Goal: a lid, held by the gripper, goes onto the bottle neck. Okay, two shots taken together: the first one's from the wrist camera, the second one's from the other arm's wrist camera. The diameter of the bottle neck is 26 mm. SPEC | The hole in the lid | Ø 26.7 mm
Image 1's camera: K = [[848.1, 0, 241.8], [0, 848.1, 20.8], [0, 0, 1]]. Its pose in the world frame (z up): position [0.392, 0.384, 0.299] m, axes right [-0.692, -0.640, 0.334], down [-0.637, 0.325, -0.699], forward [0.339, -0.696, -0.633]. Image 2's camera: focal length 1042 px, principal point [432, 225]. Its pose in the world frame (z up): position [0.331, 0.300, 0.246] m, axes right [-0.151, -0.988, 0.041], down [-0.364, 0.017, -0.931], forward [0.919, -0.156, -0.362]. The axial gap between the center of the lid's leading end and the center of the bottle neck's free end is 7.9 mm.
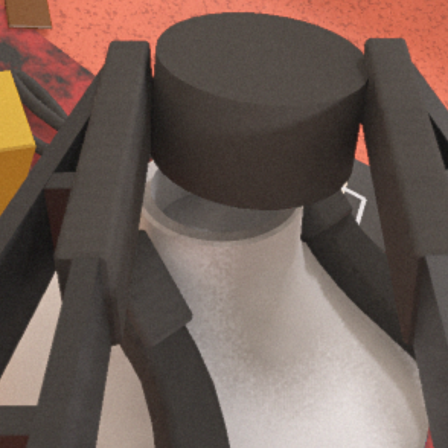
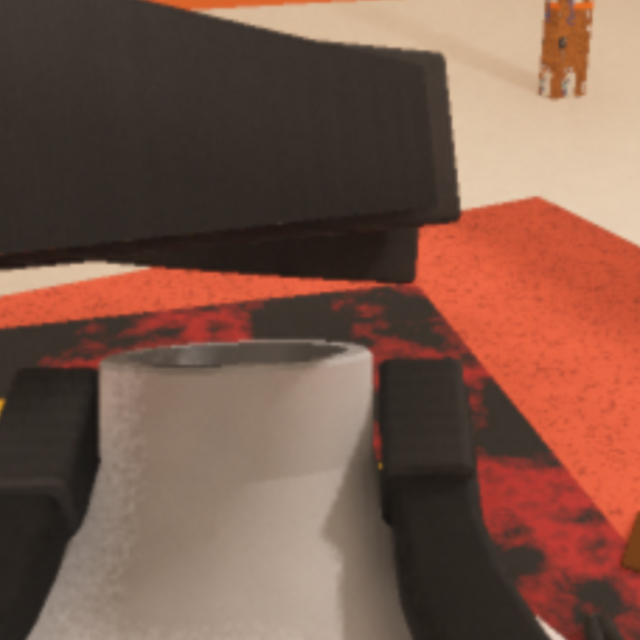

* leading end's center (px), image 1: [251, 150]
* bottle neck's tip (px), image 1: [220, 186]
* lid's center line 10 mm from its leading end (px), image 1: [258, 90]
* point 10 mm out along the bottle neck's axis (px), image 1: [221, 132]
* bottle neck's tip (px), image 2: [238, 352]
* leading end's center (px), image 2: [254, 271]
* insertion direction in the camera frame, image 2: [0.02, 1.00, -0.02]
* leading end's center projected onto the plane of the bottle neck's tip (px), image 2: [255, 356]
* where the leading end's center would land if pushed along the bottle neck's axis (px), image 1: [248, 193]
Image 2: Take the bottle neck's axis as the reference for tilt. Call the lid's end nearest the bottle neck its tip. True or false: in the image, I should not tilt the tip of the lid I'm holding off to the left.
True
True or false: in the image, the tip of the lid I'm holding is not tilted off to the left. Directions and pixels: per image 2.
False
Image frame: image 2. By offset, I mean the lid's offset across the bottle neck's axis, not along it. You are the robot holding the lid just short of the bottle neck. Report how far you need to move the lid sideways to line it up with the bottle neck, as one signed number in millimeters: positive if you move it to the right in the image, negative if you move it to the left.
-1.6 mm
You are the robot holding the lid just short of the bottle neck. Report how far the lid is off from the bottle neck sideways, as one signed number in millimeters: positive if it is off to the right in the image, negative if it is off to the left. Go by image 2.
+1.6 mm
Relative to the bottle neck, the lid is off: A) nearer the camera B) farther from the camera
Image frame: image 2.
A
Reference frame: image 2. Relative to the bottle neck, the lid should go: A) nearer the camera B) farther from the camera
B
